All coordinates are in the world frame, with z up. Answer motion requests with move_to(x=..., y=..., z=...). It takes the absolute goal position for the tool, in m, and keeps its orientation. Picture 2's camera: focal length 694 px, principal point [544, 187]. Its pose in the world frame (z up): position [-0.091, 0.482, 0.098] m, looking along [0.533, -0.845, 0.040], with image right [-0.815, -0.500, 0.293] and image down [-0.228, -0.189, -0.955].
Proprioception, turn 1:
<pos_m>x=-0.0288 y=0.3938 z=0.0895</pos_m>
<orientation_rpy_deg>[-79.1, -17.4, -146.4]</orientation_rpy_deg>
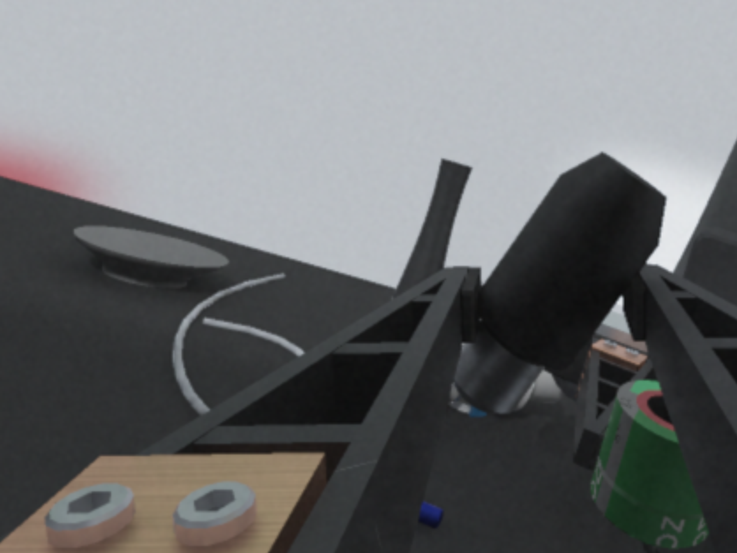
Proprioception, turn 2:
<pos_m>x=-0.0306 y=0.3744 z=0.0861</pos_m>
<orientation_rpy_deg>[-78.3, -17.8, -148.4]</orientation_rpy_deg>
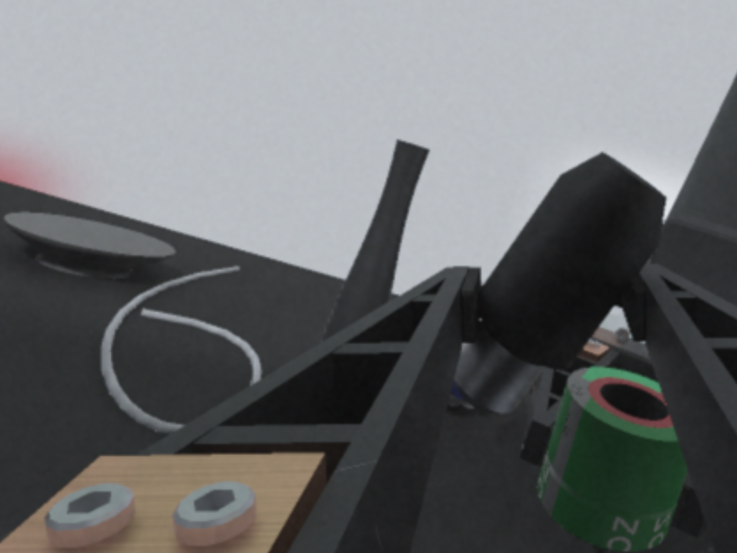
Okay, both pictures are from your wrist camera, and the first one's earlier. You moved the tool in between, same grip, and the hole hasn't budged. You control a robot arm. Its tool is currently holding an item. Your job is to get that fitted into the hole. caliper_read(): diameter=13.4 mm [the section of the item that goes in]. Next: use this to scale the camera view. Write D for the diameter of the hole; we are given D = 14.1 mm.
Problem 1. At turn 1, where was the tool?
x=-0.0288 y=0.3938 z=0.0895
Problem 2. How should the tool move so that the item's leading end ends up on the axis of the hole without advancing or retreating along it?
move_to(x=-0.0466, y=0.3436, z=0.0906)
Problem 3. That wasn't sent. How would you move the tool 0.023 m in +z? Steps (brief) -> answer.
Now at x=-0.0306 y=0.3744 z=0.0861
Move by x=0.0000 y=0.0000 z=0.0230
x: -0.0306 + 0.0000 = -0.0306
y: 0.3744 + 0.0000 = 0.3744
z: 0.0861 + 0.0230 = 0.1091
So: move_to(x=-0.0306, y=0.3744, z=0.1091)
